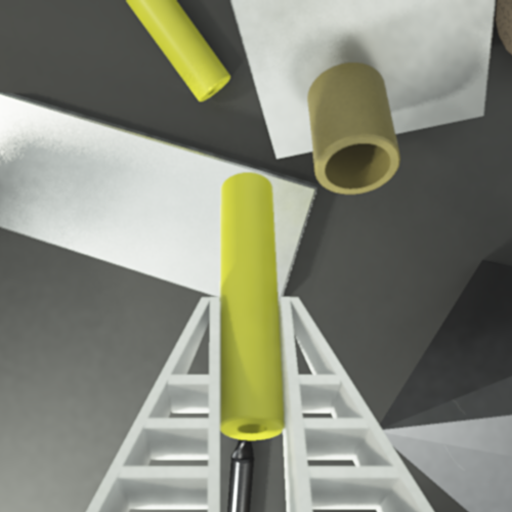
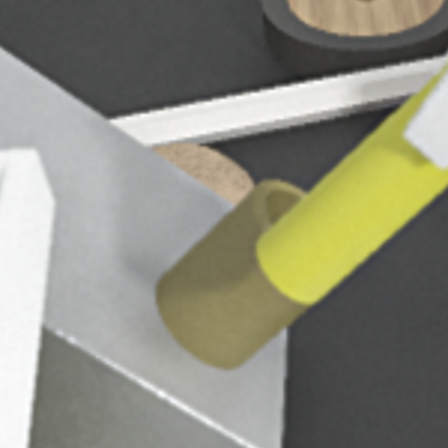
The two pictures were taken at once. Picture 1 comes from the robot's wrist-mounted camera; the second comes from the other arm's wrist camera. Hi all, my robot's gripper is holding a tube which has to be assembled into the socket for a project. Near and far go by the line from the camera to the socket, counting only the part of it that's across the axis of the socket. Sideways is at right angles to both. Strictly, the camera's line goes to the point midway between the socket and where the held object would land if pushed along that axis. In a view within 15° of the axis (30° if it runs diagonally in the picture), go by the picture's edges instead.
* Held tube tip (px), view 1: (246, 190)
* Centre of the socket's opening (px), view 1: (357, 167)
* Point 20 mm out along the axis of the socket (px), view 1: (369, 241)
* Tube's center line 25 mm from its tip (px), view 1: (249, 292)
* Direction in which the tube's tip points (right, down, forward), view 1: [0.01, -0.86, 0.52]
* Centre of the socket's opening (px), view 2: (302, 228)
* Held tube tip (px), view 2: (289, 268)
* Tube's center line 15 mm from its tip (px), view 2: (367, 198)
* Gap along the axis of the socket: 8 mm
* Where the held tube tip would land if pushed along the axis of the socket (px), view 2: (251, 303)
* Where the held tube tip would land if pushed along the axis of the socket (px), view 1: (245, 162)
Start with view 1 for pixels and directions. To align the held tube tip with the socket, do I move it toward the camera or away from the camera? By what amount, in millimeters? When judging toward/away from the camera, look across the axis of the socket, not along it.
6 mm away
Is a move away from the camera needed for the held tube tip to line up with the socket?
Yes
